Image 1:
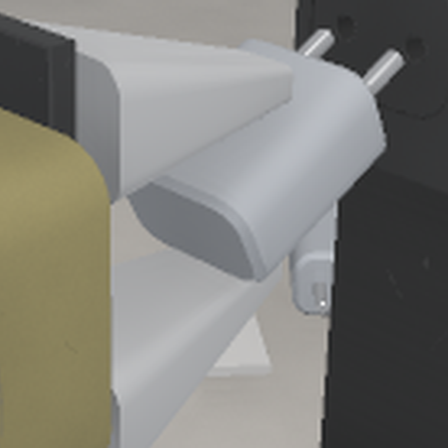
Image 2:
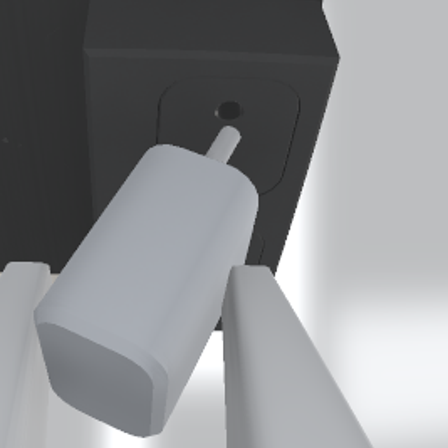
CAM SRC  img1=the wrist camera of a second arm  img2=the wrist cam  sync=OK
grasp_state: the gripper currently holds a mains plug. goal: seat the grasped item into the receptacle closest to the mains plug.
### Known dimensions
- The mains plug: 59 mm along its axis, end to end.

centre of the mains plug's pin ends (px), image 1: (361, 45)
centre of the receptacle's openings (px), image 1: (379, 38)
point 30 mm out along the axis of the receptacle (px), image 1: (290, 70)
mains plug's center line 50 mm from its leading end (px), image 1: (213, 197)
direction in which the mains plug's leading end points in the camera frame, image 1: [0.63, -0.66, 0.40]
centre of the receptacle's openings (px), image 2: (224, 142)
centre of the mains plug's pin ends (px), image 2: (226, 164)
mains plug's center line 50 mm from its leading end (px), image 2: (120, 346)
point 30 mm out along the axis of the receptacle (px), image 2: (236, 250)
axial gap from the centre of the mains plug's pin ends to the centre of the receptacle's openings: 6.5 mm
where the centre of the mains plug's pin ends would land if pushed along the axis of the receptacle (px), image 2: (224, 143)
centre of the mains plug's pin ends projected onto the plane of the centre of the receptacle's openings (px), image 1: (379, 39)
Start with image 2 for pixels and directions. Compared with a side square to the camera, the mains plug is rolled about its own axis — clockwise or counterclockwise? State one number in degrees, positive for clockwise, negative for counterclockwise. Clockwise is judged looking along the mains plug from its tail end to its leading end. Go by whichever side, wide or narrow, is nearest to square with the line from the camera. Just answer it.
-14
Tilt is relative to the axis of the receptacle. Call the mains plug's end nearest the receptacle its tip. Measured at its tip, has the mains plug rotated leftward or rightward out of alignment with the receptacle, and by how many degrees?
Rightward, 25°
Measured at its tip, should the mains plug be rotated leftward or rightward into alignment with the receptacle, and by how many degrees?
Leftward, 25°
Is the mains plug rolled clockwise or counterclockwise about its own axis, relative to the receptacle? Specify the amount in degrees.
0°
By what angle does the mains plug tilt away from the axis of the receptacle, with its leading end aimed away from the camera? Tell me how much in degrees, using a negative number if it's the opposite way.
6
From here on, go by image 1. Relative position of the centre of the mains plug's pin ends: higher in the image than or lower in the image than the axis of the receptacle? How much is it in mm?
lower, 0.2 mm
